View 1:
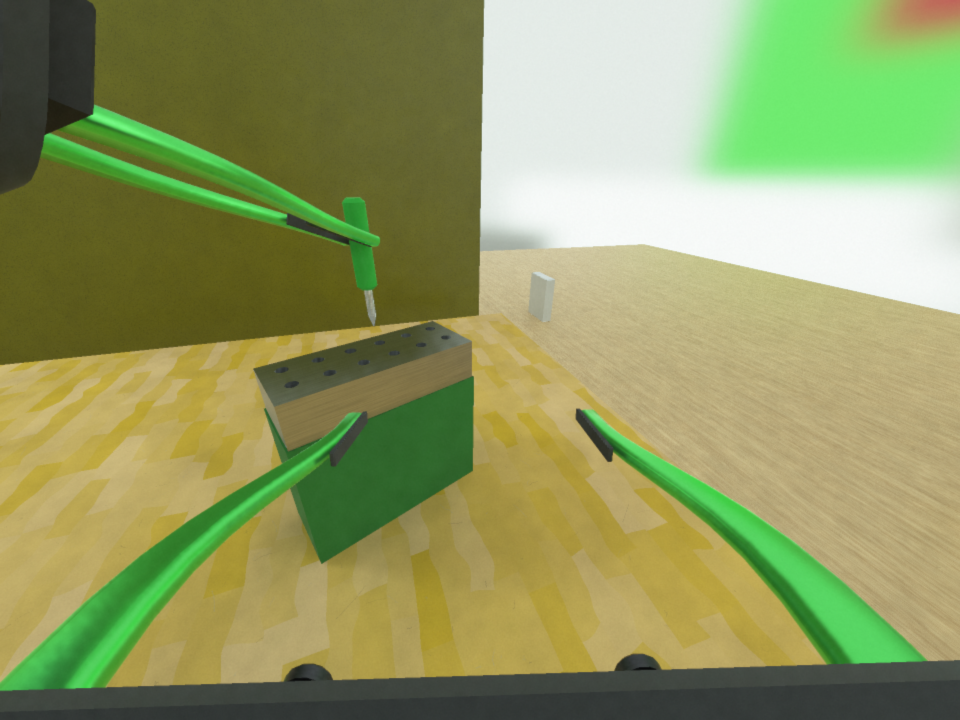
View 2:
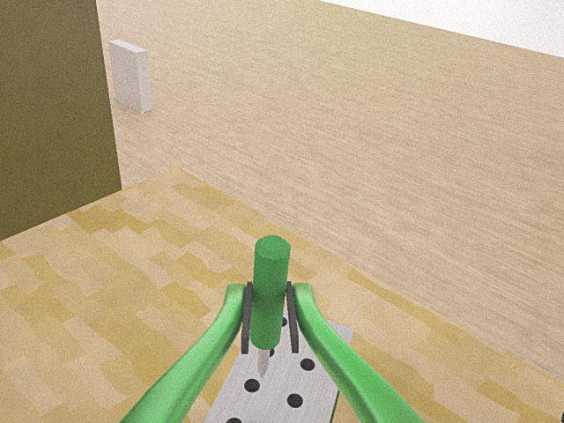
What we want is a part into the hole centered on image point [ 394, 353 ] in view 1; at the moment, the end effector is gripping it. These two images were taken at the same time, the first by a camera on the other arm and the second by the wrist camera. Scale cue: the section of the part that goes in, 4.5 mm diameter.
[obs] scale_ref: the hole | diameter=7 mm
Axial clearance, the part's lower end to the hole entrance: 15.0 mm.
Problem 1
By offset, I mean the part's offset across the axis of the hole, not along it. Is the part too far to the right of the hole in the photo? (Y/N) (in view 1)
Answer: N
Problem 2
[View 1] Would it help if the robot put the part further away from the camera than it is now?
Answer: No
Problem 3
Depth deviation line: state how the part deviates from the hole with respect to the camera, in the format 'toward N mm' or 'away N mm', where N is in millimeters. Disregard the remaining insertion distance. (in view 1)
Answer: away 11.2 mm
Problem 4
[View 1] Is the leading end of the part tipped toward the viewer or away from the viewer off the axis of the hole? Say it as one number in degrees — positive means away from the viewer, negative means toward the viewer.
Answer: +1
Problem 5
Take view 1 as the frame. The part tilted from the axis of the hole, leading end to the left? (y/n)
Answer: No
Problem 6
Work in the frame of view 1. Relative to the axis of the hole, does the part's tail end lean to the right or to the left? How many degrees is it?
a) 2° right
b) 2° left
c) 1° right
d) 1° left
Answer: b
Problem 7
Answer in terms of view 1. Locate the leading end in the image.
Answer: (373, 325)
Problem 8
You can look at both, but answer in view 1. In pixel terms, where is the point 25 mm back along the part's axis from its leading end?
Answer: (367, 286)
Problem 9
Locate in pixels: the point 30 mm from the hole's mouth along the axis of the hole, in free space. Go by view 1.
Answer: (389, 307)
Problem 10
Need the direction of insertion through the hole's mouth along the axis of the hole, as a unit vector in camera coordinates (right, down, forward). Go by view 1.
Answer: [-0.02, 0.89, 0.46]
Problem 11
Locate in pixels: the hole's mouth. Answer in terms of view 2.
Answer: (295, 400)
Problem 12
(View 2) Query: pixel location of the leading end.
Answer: (261, 377)
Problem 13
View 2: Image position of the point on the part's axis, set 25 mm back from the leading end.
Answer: (265, 338)
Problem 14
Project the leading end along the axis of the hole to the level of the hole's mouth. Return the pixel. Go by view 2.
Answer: (259, 398)
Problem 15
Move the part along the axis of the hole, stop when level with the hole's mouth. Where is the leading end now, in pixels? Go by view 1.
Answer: (376, 347)
